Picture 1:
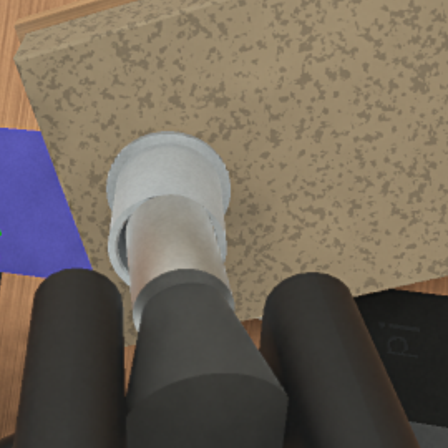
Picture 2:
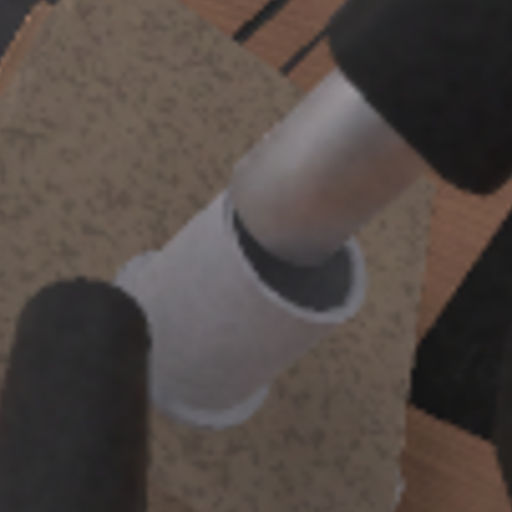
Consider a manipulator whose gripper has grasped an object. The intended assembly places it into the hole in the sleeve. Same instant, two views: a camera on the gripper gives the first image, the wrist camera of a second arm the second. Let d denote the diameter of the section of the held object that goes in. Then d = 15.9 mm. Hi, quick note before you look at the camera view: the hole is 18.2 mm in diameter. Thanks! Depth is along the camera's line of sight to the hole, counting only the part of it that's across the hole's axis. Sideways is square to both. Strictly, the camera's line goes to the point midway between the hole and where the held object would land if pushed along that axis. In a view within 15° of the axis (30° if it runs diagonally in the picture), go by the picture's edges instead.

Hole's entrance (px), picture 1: x=166, y=248
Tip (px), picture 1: x=168, y=231
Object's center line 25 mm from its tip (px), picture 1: x=183, y=311
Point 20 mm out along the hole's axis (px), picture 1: x=165, y=310
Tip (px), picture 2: x=278, y=214
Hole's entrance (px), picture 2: x=296, y=243
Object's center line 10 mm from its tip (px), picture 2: x=331, y=165
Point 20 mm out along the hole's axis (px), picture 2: x=400, y=151
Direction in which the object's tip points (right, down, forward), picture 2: [-0.59, 0.63, 0.51]
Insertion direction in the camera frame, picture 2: [-0.54, 0.59, 0.59]
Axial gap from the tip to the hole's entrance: 1 mm
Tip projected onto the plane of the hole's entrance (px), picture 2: x=274, y=218
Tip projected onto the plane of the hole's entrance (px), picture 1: x=169, y=229

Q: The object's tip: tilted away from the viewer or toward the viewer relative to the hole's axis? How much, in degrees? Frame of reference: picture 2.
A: 6° toward

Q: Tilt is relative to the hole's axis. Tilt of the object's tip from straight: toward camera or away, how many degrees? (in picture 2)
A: Toward, 6°

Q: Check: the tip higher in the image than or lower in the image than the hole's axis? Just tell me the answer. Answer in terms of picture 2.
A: Higher

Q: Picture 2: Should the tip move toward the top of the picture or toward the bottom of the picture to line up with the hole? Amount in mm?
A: 4 mm down

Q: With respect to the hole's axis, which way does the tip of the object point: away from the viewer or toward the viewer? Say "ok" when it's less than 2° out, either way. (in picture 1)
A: ok
